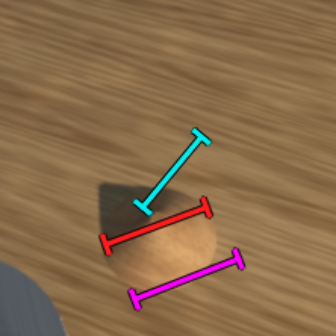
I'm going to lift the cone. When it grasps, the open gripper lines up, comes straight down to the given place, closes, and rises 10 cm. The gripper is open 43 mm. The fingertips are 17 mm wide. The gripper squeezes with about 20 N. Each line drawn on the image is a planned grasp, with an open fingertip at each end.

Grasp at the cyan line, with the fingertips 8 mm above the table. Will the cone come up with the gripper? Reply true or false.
false
